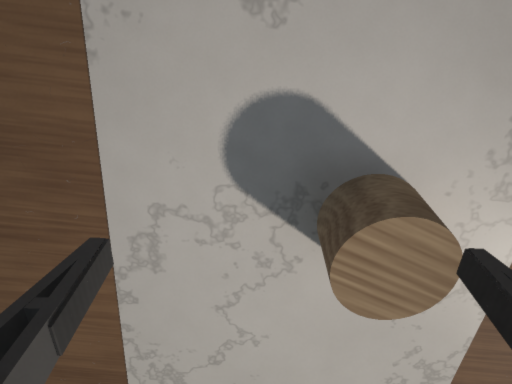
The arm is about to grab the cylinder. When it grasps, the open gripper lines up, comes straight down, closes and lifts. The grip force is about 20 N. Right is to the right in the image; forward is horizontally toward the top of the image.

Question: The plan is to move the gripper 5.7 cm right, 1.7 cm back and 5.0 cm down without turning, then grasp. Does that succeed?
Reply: No
